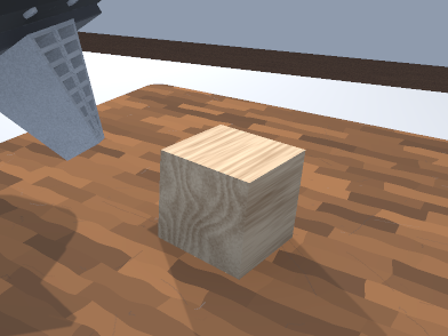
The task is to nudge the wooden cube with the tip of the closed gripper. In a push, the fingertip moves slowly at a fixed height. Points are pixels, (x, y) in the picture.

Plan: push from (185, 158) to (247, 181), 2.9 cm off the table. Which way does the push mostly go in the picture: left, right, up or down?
right

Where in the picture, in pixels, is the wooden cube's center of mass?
(229, 195)

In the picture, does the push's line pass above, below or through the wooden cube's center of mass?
Above it

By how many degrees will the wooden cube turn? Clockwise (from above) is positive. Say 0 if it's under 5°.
33
